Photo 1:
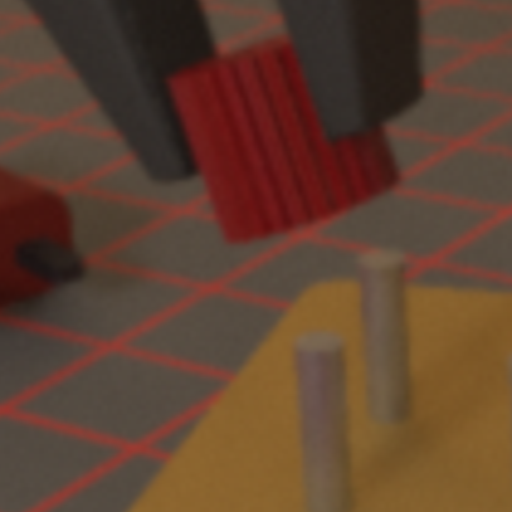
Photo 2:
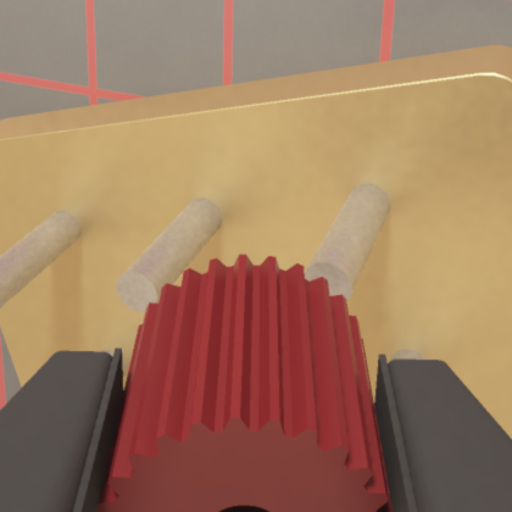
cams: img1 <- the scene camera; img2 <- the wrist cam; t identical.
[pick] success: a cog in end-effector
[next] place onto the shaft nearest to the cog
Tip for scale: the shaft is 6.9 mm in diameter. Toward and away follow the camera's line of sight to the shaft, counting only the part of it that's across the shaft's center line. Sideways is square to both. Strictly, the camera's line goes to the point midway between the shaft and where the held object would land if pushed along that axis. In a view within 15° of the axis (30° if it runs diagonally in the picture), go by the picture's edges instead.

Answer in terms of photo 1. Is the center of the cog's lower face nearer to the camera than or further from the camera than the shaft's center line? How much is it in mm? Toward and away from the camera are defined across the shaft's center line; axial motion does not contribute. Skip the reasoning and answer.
4.8 mm nearer
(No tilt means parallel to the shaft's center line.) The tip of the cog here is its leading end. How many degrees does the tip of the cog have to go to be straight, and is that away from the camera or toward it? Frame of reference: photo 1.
13°, away from the camera
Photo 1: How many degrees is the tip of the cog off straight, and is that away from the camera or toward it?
13°, toward the camera
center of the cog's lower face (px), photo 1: (313, 210)
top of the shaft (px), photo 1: (319, 341)
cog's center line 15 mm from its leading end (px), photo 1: (277, 105)
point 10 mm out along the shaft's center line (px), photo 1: (314, 274)
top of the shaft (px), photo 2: (327, 285)
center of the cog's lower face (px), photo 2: (249, 352)
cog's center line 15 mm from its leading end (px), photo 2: (246, 459)
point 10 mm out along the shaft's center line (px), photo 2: (304, 328)
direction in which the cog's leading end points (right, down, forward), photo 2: [0.01, -0.32, 0.95]
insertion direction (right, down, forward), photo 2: [0.35, -0.28, 0.89]
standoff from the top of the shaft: 21.1 mm
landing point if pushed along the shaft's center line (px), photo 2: (306, 256)
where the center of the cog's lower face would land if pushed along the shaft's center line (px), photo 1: (322, 355)
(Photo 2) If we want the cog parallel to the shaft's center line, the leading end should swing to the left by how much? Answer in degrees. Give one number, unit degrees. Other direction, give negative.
-19
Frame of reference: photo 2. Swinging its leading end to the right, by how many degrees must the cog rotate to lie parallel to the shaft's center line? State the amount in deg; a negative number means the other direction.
19
